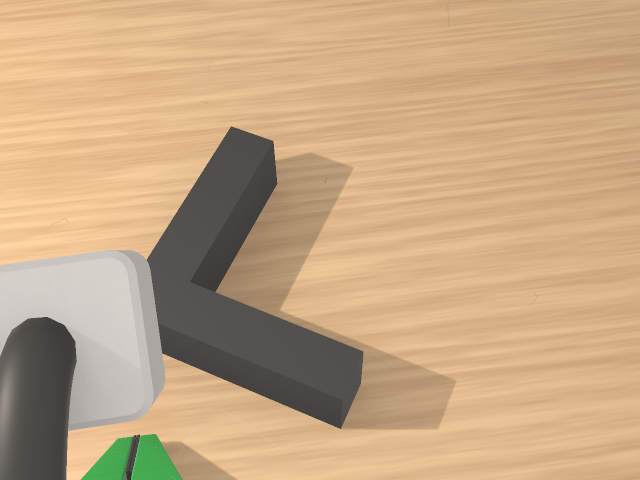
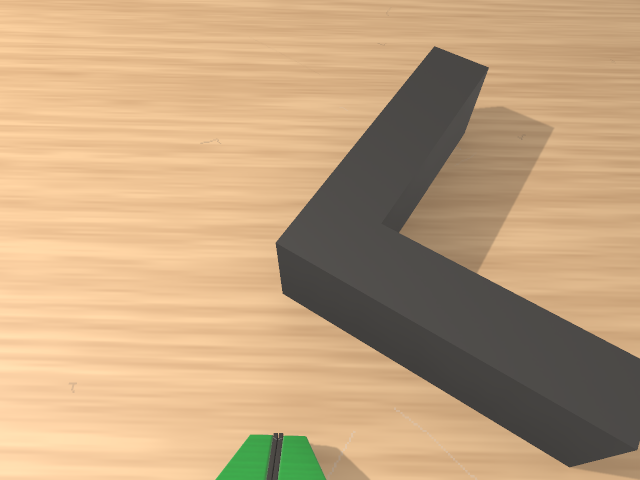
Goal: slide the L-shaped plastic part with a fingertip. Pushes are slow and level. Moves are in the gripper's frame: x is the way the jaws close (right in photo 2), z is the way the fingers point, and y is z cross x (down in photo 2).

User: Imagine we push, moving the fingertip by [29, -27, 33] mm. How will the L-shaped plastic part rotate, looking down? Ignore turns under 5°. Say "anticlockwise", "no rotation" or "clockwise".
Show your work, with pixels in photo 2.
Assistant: The push goes from [278, 445] to [386, 294].
In photo 2, it goes mostly up.
The center of mass is at [421, 241]. Projected to the push's height, it's at [415, 258].
The push's line passes through the center of mass.
Pushing up, through the center of mass, slides it with almost no turn.
Answer: no rotation
